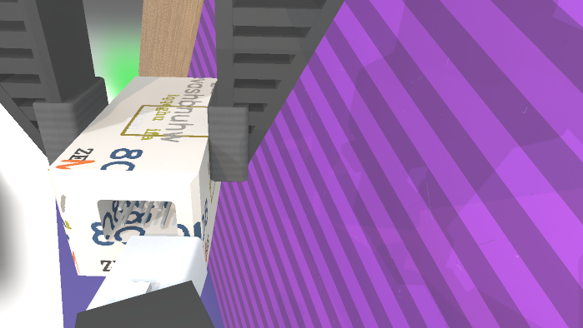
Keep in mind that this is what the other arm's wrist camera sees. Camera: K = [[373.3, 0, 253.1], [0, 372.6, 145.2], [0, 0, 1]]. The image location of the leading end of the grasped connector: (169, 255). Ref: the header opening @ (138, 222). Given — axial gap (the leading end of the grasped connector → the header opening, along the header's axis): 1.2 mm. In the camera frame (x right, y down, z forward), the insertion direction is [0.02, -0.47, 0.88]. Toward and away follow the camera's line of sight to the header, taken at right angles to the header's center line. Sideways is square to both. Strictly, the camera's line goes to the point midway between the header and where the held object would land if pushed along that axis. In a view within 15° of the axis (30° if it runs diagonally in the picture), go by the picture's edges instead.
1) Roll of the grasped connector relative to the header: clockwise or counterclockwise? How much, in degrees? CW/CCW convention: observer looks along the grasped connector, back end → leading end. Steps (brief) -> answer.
Across its leading end, its midline runs from (134, 254) to (204, 255)
Matched to the header, that would run from (134, 251) to (205, 258)
So it's rolled about 5° counterclockwise
Answer: counterclockwise, 5 degrees
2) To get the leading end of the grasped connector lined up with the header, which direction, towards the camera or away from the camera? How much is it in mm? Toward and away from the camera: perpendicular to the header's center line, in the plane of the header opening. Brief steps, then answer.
Leading end at (169, 255), header at (138, 222)
Gap along the axis ≈ 1.2 mm
Pushed straight in, it lands at (170, 250)
Its miss has a component of 18.3 px away from the camera
Scale that way ≈ 3.53 px/mm
Offset = 18.3 / 3.53 = 5.2 mm
Answer: towards, 5.2 mm
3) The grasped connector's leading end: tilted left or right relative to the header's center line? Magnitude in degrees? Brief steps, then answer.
Leading end at (169, 255)
10 mm back along its center line: (153, 292)
If it were straight, that would be at (158, 293)
The difference has a component of 5.1 px left
At about 5.29 px/mm, that's 5.1 / 5.29 = 1.0 mm
Its back end leans asin(1.0 / 10) = 6° that way, so its leading end points right
Answer: right, 6 degrees
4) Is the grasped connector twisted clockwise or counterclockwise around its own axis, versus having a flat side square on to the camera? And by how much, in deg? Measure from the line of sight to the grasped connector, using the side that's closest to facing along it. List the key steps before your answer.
Across its leading end, its midline runs from (134, 254) to (204, 255)
Square to the camera, that would run from (135, 241) to (203, 268)
So it's rolled about 28° counterclockwise
Answer: counterclockwise, 28 degrees
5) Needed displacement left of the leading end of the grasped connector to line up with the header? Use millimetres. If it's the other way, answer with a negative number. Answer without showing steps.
8.3
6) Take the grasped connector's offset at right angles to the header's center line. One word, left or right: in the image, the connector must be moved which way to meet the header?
left
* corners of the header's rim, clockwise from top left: (95, 199), (174, 201), (179, 243), (105, 241)
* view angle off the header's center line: 43 degrees
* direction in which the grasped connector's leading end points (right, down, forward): [0.11, -0.46, 0.88]
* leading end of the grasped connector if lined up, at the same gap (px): (137, 226)
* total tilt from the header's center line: 6 degrees
